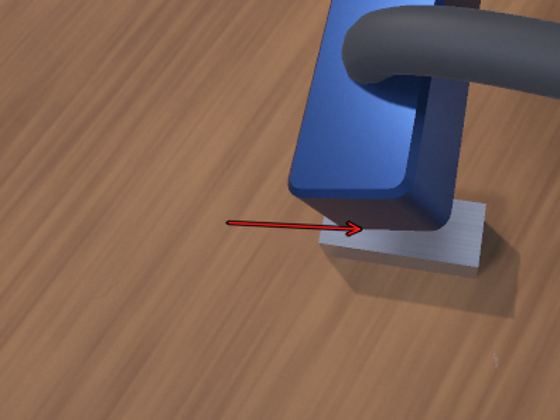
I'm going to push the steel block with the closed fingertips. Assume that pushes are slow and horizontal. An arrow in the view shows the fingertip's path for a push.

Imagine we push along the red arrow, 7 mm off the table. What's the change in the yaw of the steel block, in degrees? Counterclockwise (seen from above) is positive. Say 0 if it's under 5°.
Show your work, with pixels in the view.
The push goes from [228, 222] to [359, 229].
In the view, it goes mostly right.
The center of mass is at [403, 230].
The push's line passes through the center of mass.
Pushing right, through the center of mass, slides it with almost no turn.
Answer: 0
